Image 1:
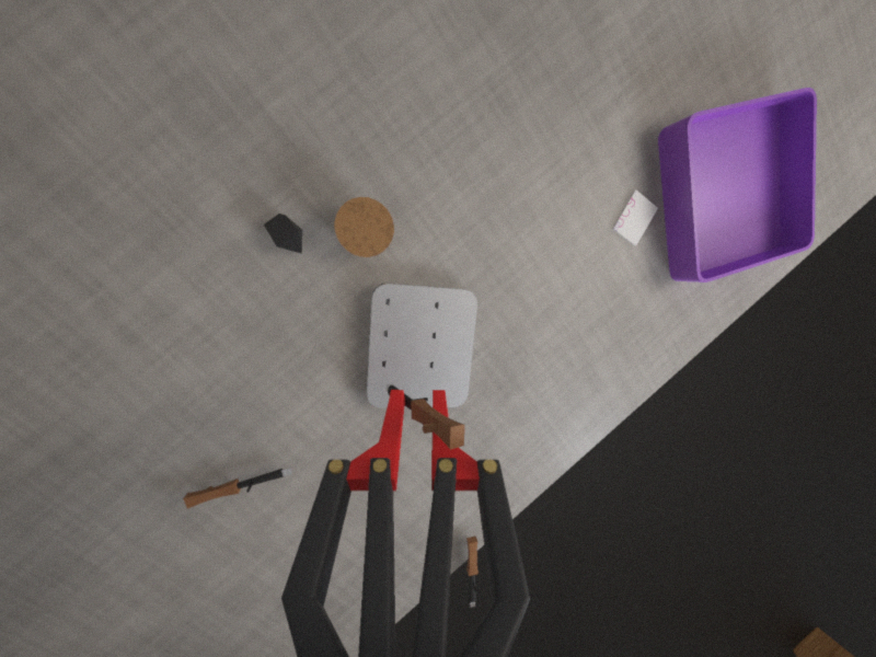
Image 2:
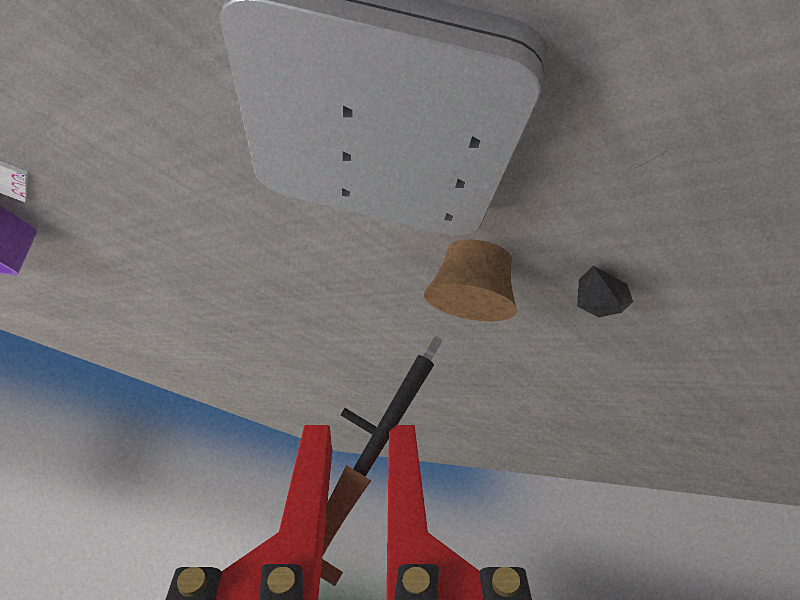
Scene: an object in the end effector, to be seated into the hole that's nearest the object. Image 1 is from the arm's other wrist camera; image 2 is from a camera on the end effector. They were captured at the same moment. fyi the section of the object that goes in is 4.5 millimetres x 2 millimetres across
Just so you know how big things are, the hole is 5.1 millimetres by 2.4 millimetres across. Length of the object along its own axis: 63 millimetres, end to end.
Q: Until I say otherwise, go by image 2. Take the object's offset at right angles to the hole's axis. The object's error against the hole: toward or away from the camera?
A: Away

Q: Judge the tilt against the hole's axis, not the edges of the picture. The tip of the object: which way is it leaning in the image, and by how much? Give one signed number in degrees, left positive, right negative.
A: -18.3°

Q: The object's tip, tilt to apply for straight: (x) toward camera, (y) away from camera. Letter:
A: y

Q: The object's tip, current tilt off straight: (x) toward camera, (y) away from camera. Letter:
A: x

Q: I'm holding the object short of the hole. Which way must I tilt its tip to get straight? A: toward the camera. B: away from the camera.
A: B

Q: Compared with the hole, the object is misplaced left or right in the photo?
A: Right

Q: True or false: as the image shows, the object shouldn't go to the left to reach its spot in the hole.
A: False
